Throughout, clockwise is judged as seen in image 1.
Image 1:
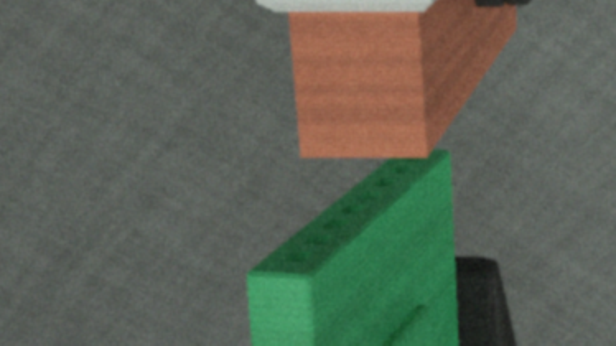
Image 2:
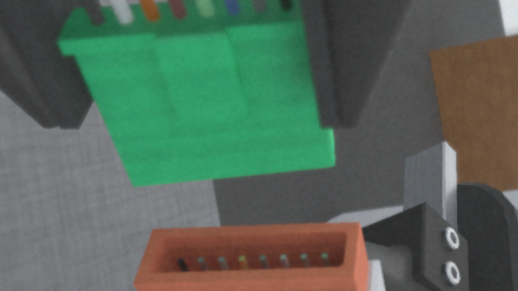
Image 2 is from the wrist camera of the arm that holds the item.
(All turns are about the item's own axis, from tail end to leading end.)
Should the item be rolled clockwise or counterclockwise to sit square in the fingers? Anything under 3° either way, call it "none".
Counterclockwise
